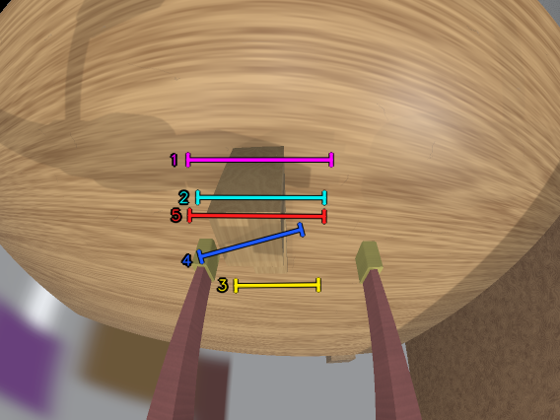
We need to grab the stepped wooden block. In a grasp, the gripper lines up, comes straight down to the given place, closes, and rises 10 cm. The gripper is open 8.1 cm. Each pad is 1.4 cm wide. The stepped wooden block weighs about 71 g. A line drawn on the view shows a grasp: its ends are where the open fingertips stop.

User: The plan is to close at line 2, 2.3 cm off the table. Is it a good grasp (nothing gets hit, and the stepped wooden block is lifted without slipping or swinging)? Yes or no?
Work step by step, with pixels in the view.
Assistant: Open fingertips: (197, 197) and (324, 197)
Way in: clear.
The fingers overlap it by 3.8 cm from their tips.
Width at the pads: 3.2 cm
Once gripped, the pads press on it head-on.
Weight: about 71 g
Center of mass: (260, 217), 1.7 cm horizontally from the middle of where it's gripped
The pads can hold that.
Answer: Yes
